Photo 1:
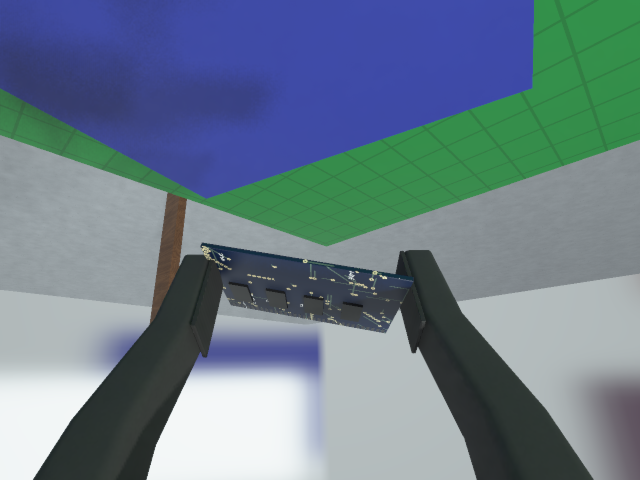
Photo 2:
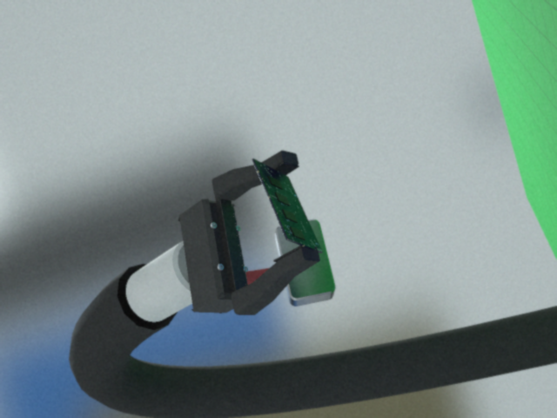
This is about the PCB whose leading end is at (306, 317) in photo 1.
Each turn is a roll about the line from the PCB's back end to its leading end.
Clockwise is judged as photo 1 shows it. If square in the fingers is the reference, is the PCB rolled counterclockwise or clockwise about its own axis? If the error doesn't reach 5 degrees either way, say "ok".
Clockwise
